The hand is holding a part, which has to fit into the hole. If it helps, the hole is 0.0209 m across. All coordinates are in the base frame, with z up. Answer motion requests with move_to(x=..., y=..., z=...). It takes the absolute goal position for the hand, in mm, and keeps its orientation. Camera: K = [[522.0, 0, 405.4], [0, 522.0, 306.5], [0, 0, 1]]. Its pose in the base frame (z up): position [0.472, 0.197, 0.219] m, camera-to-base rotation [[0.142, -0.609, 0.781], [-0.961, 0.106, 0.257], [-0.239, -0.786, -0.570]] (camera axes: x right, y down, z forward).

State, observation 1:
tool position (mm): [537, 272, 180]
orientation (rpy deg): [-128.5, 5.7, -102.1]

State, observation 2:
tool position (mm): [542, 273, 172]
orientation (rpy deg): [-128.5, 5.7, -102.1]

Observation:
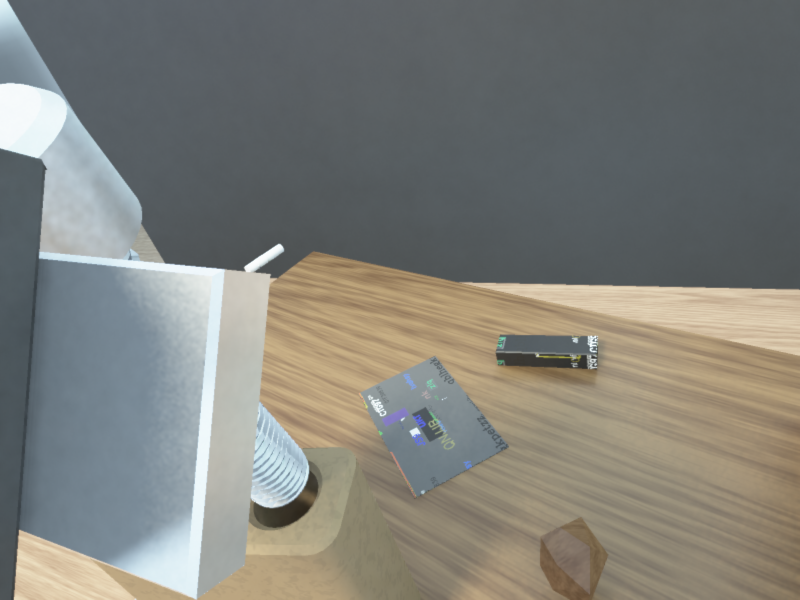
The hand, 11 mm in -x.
move_to(x=531, y=273, z=172)
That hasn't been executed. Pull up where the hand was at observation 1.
[537, 272, 180]
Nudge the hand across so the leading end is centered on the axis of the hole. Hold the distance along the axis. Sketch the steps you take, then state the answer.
Now at [542, 273, 172]
Move by [-3, -1, 0]
x: 542 - 3 = 539
y: 273 - 1 = 272
z: 172 + 0 = 172
=> move_to(x=539, y=272, z=172)
